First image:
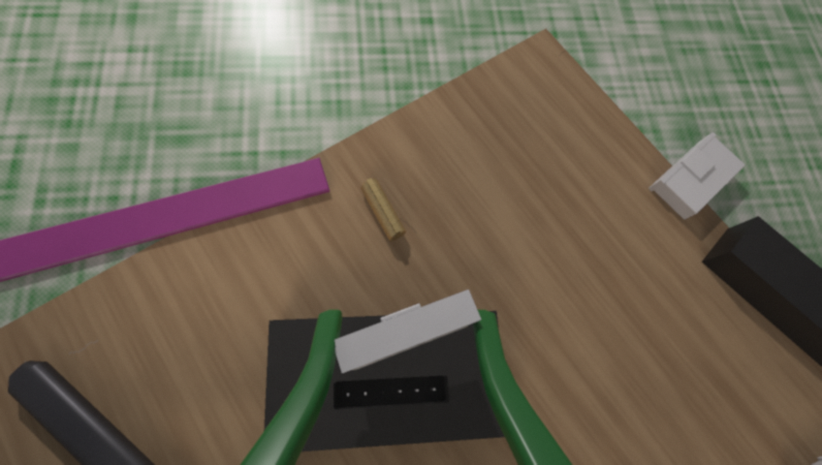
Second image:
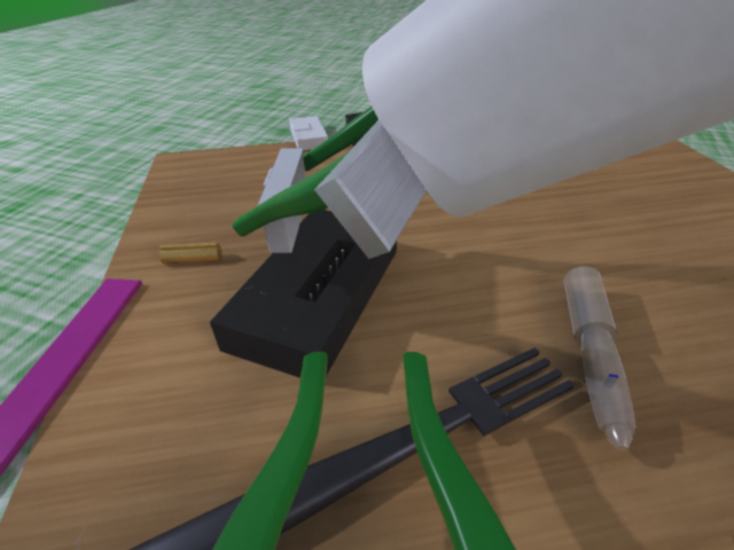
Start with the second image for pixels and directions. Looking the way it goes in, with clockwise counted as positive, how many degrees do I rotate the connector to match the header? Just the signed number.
+17

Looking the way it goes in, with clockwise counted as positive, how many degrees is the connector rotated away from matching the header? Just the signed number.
-17

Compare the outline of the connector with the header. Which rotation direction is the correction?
Clockwise

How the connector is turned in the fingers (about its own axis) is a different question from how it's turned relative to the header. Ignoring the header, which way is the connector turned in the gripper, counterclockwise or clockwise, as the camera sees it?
It's turned counterclockwise in the gripper.

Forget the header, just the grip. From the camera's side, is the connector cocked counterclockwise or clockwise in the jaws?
counterclockwise

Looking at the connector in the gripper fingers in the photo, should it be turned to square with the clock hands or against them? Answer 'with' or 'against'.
with

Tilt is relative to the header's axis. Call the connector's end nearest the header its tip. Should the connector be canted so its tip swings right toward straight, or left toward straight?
Left

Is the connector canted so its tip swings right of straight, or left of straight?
Right

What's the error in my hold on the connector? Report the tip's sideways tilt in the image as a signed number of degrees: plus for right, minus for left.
2°

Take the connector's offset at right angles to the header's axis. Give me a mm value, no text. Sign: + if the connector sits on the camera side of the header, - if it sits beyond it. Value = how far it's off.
-13.3

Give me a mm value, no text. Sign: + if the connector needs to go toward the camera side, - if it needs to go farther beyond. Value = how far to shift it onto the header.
13.3

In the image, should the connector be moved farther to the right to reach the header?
Yes

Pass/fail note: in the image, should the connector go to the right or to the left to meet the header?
To the right

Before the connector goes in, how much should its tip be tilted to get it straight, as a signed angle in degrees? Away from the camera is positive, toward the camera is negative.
-5°

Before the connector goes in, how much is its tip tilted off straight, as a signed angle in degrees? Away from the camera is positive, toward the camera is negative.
+5°

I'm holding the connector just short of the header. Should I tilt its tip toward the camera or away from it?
Toward the camera.
